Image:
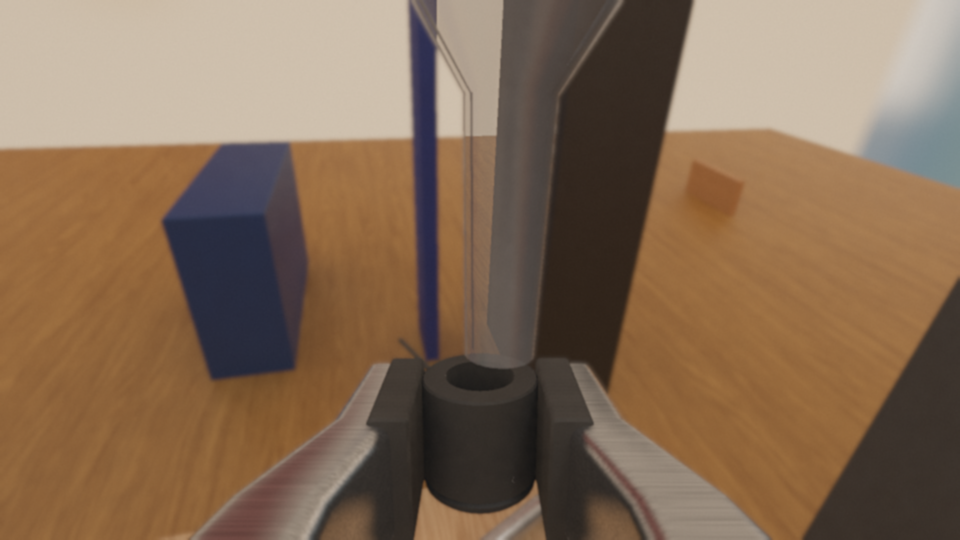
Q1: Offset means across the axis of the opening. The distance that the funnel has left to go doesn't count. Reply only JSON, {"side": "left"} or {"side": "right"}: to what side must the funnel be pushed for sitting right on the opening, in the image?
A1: {"side": "left"}
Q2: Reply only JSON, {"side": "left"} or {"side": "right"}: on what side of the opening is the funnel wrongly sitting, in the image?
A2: {"side": "right"}
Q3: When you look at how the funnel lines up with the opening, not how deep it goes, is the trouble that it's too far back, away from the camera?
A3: No
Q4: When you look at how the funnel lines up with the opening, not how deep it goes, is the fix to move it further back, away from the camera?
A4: Yes
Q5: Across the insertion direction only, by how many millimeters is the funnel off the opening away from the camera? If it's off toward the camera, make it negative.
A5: -39.3 mm
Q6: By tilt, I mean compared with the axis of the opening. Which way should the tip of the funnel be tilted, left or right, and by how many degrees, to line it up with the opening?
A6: Right, 2 degrees
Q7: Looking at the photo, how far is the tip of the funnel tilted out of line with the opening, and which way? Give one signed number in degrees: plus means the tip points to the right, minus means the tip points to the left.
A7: -2°
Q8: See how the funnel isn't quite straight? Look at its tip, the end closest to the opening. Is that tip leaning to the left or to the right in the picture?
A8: Left
